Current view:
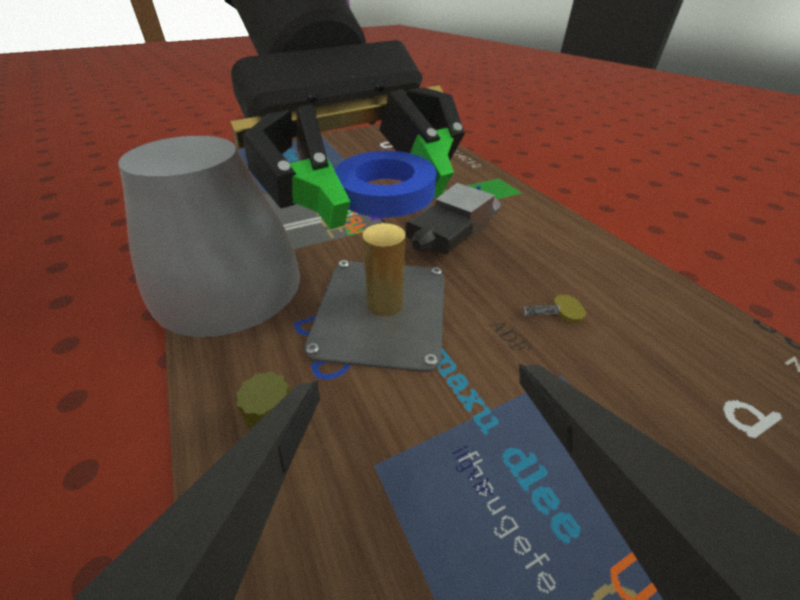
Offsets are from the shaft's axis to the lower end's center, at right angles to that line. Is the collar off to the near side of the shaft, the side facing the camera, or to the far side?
near
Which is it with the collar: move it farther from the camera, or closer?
Move it farther from the camera, 3.0 mm.
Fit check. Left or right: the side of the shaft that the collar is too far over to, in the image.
Right
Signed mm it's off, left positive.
-1.1 mm
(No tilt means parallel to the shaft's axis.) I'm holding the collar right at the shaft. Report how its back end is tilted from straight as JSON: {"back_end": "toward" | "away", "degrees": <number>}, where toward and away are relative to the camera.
{"back_end": "toward", "degrees": 1.8}
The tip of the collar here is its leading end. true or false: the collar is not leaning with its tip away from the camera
false
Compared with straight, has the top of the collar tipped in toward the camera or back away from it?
It has tipped 1.8 degrees in toward the camera.
